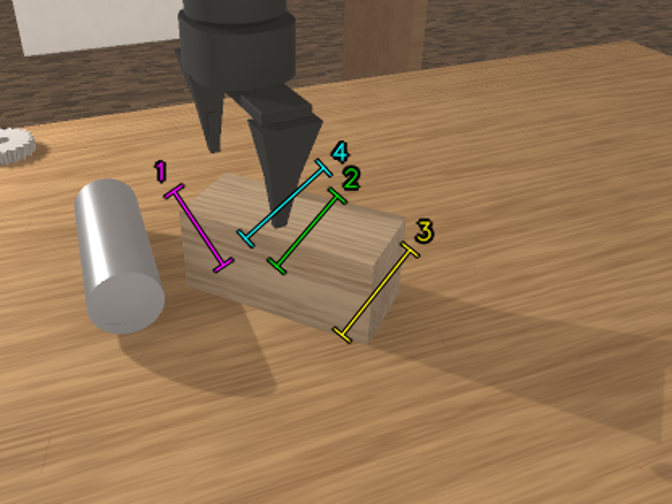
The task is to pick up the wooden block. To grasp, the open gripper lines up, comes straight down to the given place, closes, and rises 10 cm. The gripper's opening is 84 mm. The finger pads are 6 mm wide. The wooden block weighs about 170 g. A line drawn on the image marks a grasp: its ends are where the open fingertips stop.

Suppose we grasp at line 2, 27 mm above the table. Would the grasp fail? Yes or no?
Yes
